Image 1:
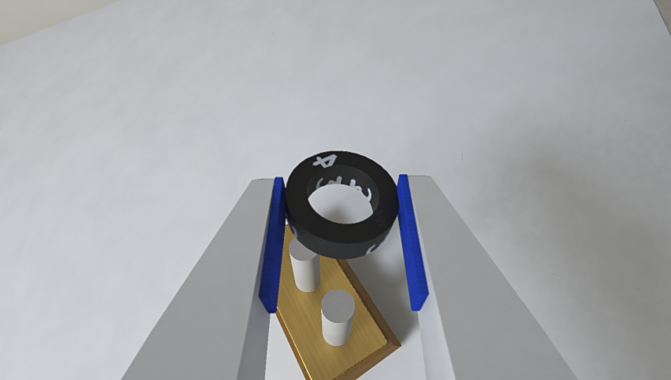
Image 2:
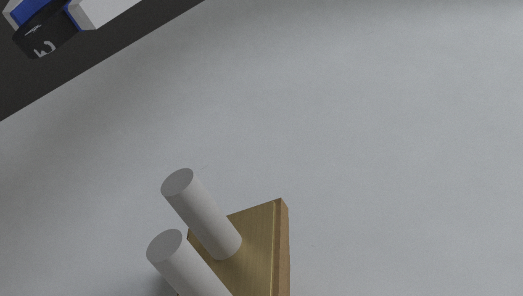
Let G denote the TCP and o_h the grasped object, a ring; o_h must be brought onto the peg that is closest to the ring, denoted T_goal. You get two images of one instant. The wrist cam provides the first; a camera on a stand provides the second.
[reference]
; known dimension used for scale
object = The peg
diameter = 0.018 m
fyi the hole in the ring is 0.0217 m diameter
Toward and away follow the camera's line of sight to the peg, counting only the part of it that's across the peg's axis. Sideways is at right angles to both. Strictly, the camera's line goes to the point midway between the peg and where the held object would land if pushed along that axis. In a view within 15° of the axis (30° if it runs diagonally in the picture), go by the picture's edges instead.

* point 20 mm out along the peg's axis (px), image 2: [154, 152]
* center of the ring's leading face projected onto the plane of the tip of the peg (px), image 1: [334, 305]

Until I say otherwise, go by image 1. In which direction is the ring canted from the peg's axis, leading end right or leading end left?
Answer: left
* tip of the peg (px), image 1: [338, 305]
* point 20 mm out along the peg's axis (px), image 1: [339, 291]

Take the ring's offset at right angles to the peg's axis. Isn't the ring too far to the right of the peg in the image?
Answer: No

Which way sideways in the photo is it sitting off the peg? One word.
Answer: left
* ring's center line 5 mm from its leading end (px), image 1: [341, 201]
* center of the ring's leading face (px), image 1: [339, 210]
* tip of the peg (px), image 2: [176, 182]

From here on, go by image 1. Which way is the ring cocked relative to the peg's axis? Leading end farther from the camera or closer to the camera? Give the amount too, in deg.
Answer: 0 deg

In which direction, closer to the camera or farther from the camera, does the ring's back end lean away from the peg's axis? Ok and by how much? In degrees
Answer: 0 deg
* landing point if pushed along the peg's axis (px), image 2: [179, 182]
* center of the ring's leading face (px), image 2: [63, 32]
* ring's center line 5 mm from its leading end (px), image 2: [55, 22]
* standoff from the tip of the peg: 89.0 mm
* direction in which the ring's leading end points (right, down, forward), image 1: [-0.11, 0.60, 0.79]

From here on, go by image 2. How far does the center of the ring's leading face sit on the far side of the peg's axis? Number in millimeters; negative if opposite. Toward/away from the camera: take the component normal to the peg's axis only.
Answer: -1.5

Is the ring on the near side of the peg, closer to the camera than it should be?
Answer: Yes

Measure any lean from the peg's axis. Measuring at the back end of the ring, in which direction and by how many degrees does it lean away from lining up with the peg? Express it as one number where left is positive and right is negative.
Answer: +2°
